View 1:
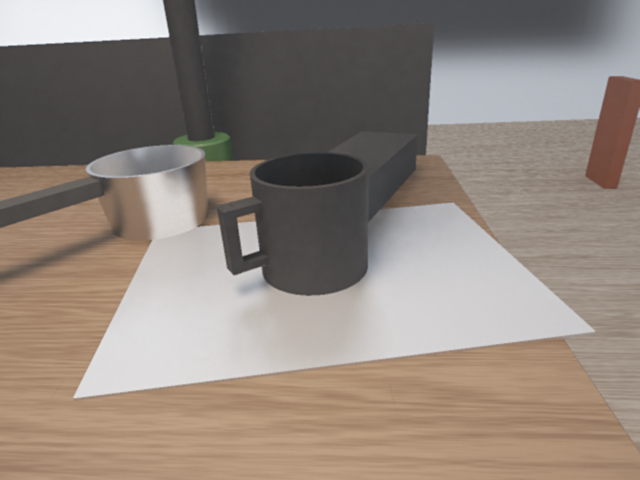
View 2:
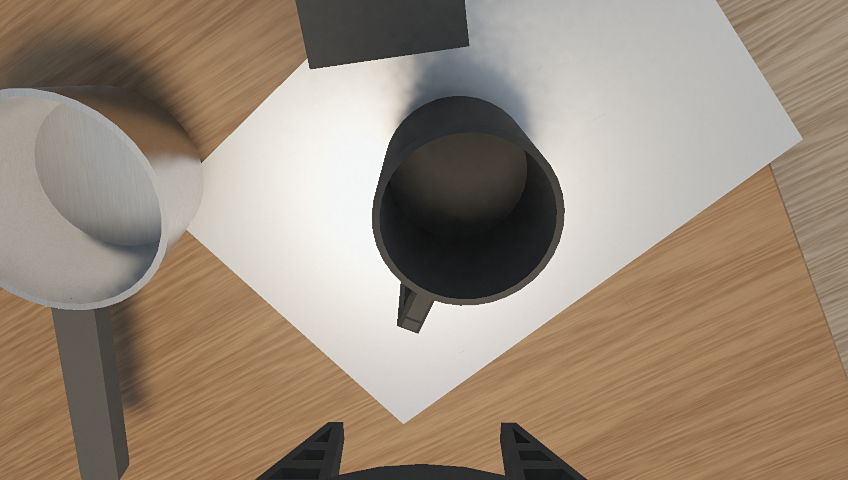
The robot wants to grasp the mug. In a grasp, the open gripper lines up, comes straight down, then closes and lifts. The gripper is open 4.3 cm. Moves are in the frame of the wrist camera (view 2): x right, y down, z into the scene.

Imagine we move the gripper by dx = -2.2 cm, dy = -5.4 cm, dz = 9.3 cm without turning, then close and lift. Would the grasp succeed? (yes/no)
no

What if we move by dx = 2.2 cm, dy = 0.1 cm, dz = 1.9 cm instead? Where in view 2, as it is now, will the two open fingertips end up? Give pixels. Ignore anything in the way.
(424, 412) and (564, 413)

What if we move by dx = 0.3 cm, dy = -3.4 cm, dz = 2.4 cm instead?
(364, 299) and (500, 299)
